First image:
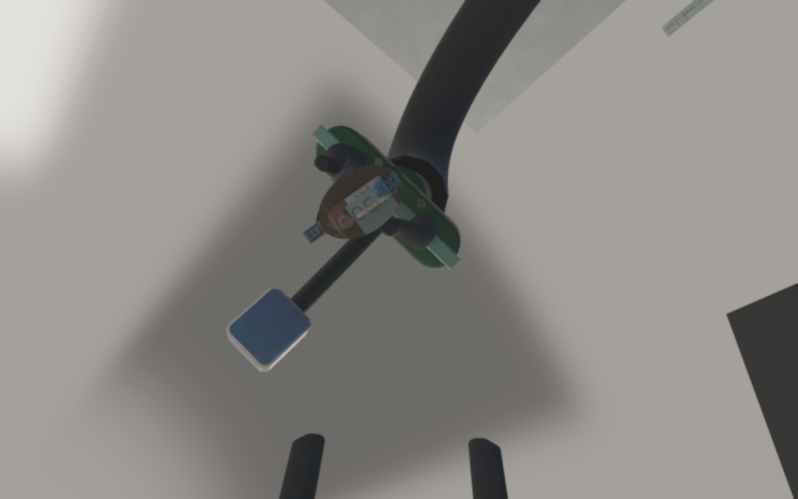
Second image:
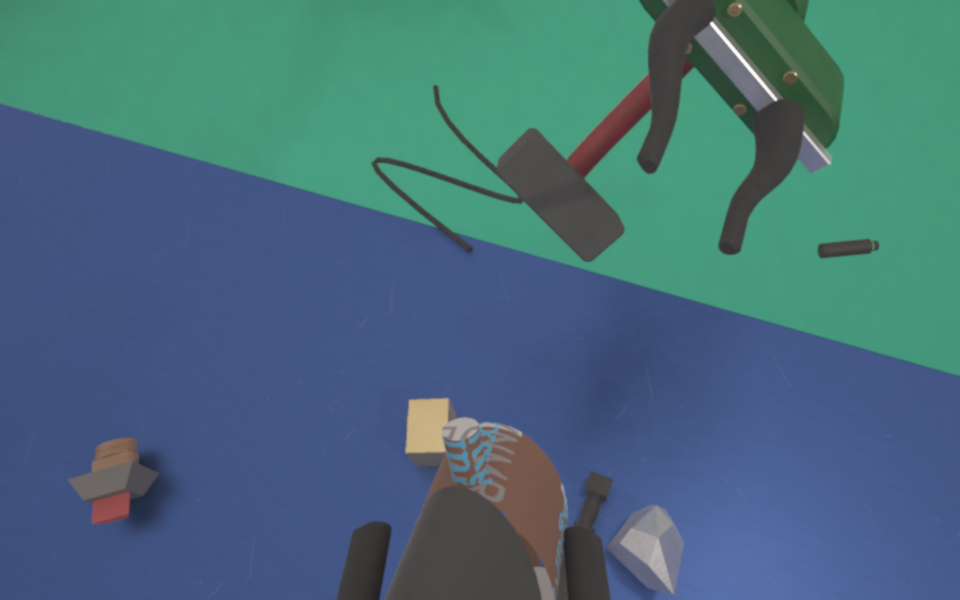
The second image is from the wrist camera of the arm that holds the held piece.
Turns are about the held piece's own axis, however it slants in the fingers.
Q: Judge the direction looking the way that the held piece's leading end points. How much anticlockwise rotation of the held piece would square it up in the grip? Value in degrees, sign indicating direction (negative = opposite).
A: -11
